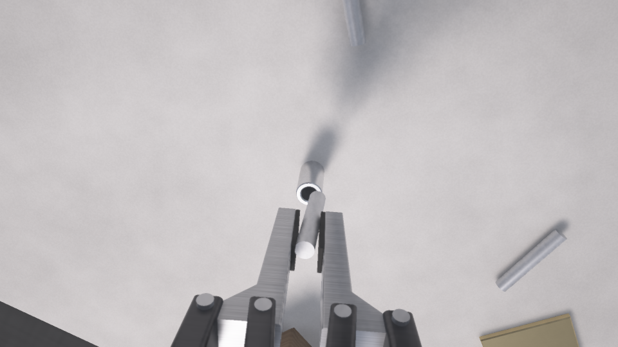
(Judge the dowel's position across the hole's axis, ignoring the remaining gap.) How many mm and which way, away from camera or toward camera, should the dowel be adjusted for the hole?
3.9 mm away from the camera.

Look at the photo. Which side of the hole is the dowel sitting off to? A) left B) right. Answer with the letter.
B

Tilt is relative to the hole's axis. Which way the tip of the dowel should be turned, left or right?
It should be turned to the left.

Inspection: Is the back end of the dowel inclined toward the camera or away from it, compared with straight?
The back end is inclined 4° toward the camera.

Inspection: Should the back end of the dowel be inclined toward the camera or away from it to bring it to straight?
The back end should be inclined 4° away from the camera.
